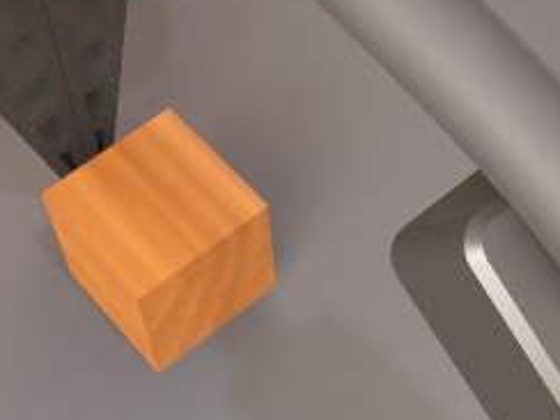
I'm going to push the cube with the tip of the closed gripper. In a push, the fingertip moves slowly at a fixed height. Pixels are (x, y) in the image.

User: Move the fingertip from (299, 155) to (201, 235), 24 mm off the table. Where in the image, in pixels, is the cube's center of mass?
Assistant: (163, 241)

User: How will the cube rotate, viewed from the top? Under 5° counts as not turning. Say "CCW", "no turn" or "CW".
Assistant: CW
